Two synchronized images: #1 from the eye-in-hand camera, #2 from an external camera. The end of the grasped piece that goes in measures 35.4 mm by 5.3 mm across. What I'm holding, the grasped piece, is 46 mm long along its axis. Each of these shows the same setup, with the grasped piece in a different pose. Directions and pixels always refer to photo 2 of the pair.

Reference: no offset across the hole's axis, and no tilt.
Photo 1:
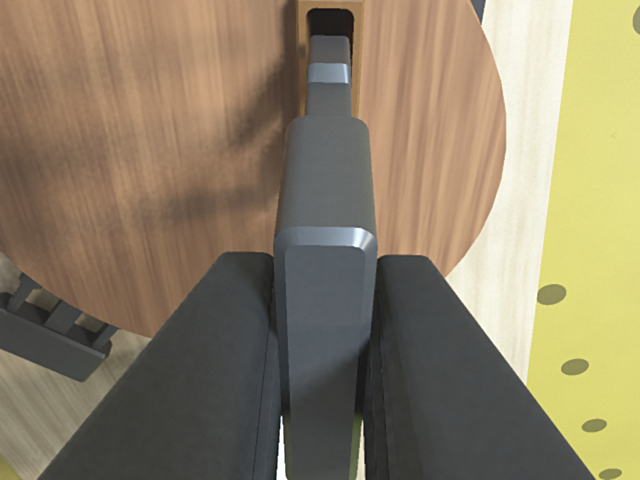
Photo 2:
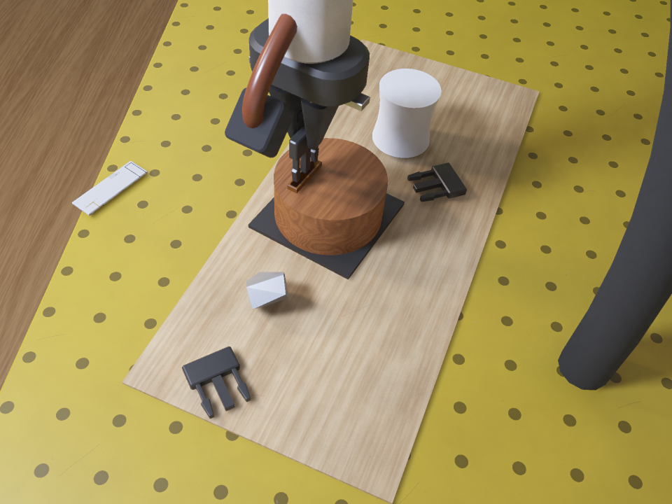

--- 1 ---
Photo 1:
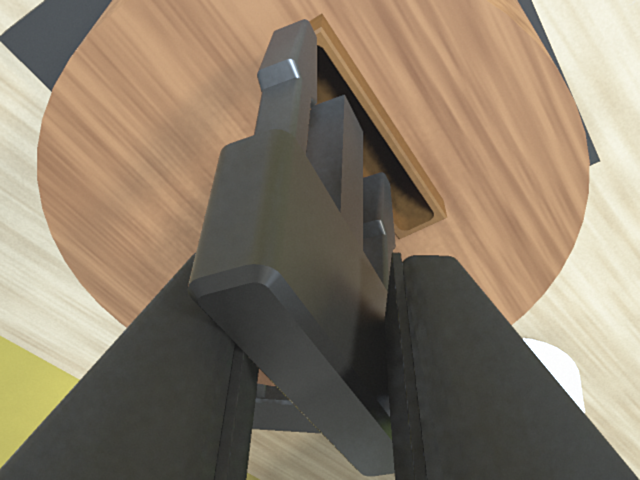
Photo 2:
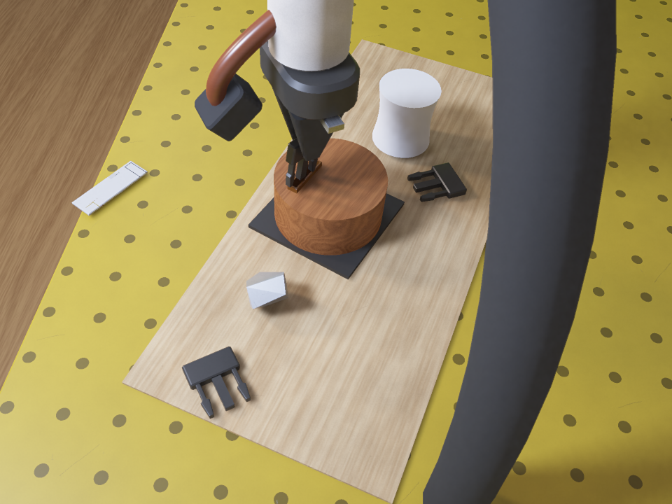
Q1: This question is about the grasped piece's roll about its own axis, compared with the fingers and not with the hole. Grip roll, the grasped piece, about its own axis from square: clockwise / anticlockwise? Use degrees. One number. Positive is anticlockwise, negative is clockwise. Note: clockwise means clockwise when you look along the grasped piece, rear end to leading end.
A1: 25

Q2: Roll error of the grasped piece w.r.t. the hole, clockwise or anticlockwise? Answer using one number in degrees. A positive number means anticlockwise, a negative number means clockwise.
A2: -9
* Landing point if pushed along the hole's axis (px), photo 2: (300, 178)

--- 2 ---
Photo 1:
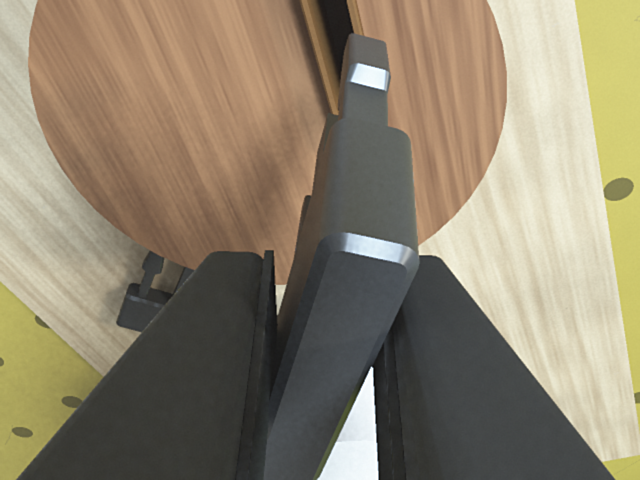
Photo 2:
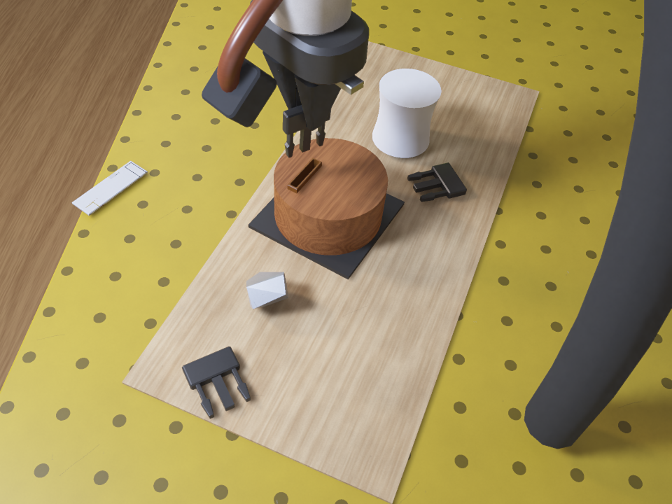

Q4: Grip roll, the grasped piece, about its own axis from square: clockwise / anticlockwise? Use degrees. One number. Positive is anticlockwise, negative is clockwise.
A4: -12

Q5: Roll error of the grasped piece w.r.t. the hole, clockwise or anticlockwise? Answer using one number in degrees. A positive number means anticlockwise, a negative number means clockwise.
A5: -27
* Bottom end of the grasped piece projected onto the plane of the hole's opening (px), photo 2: (303, 174)

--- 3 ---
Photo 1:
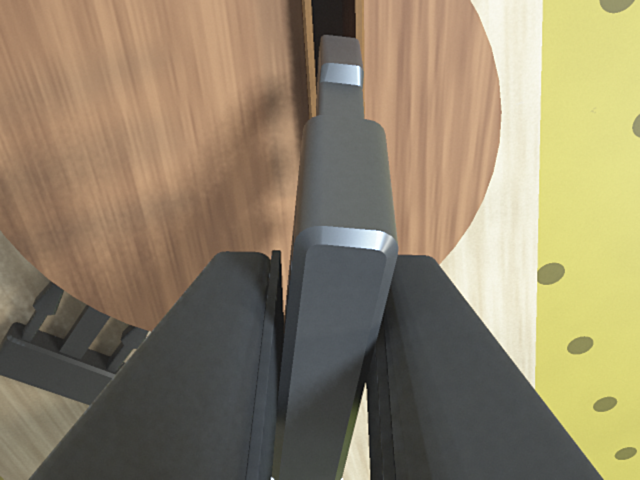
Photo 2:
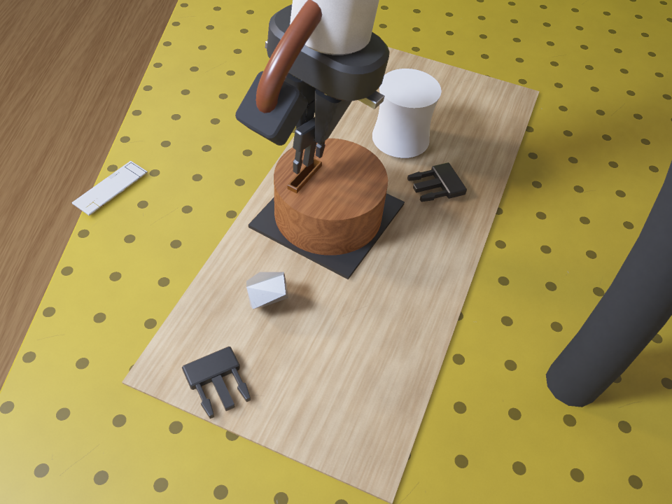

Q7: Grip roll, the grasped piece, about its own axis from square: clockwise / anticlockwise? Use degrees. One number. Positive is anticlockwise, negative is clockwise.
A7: -5

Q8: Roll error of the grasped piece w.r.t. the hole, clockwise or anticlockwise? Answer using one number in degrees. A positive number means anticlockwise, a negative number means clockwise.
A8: -9
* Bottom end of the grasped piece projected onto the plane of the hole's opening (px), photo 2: (307, 174)

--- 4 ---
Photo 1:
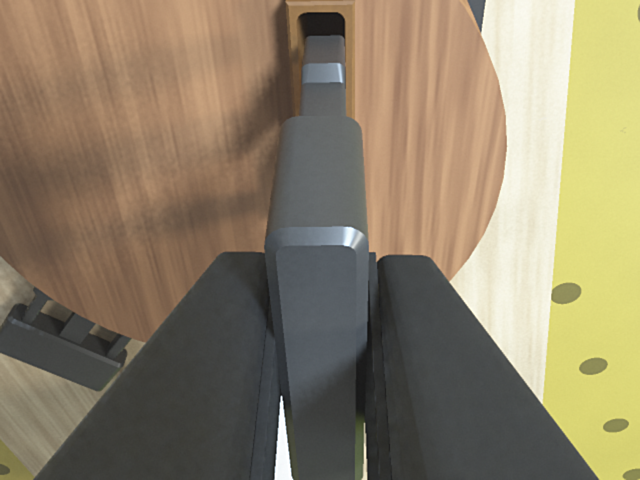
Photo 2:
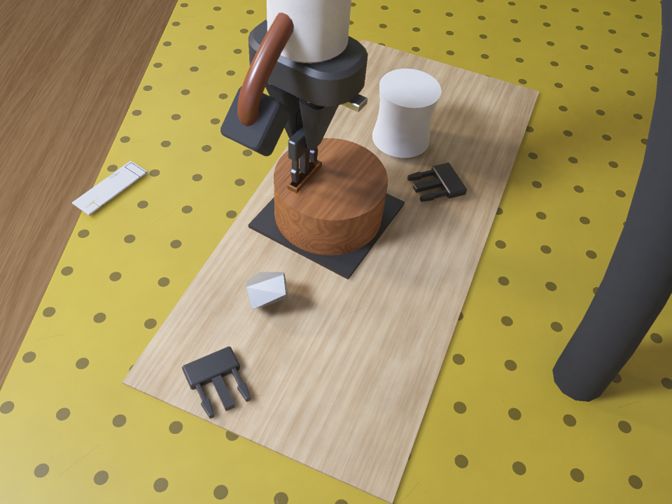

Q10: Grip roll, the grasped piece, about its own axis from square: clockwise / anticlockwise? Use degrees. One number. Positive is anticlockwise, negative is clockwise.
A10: 2

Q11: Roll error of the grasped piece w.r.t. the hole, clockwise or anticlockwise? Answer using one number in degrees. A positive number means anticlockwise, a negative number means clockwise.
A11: 0
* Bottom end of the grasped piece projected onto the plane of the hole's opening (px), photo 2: (304, 172)
